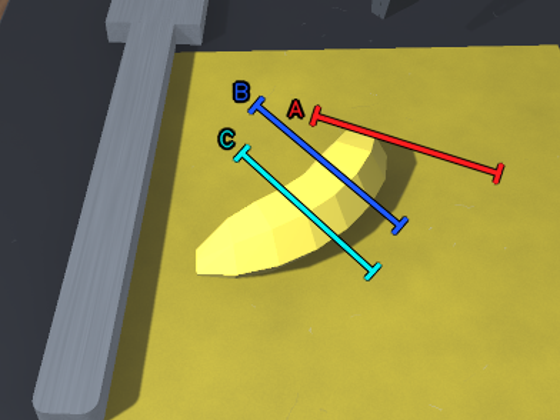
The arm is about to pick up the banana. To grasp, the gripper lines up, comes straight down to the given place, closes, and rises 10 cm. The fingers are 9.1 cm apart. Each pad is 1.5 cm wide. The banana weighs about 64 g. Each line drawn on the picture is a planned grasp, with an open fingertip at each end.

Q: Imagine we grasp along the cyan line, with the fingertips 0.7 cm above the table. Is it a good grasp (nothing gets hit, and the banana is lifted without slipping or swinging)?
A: Yes.
